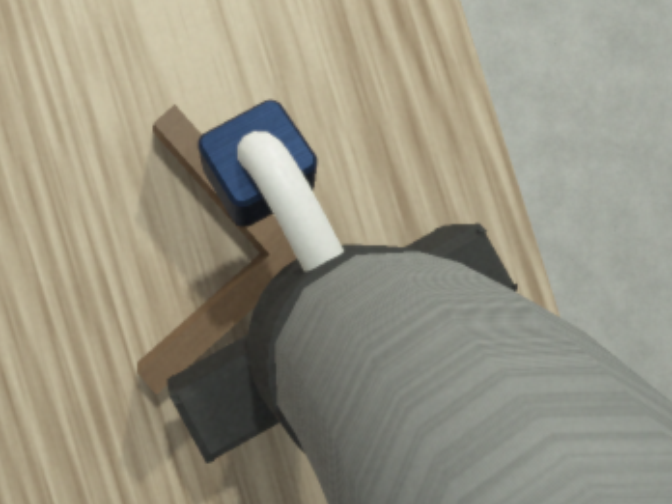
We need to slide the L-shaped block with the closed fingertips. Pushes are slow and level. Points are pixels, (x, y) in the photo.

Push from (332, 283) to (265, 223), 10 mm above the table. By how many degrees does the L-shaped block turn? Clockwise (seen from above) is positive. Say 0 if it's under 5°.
-24
